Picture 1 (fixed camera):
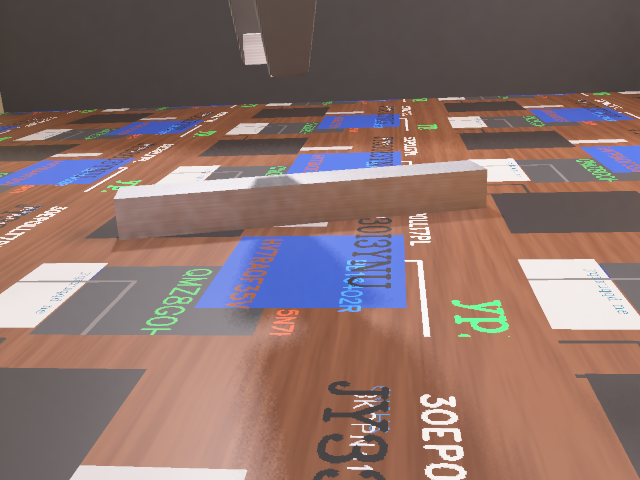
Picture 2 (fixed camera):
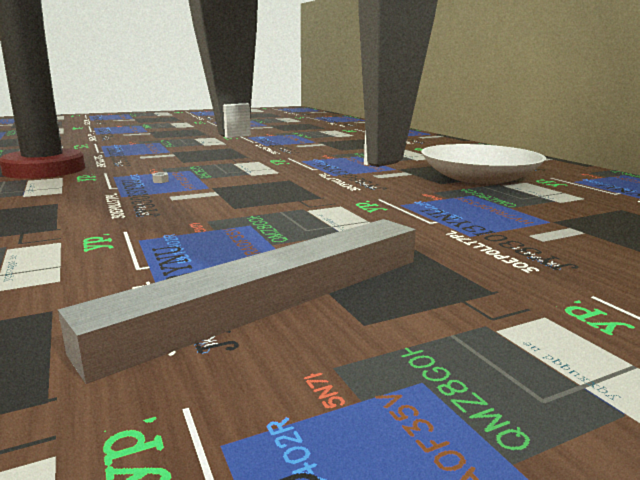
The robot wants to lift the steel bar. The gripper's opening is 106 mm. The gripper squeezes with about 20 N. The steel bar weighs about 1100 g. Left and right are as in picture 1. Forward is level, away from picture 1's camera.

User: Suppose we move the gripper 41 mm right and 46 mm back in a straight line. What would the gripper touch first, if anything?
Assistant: Nothing
